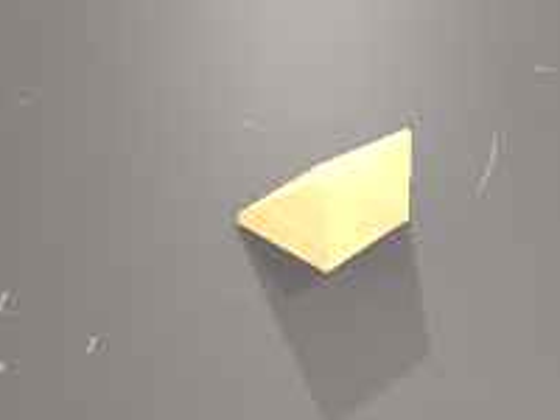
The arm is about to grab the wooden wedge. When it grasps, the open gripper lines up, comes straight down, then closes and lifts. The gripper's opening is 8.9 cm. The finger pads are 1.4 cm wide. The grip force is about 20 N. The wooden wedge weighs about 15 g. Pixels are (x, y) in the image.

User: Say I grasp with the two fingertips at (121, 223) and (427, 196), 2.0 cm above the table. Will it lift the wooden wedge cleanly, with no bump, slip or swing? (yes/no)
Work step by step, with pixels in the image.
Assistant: Way in: clear.
The fingers overlap it by 1.2 cm from their tips.
They only catch its edge, so the first finger pushes it aside.
Answer: no
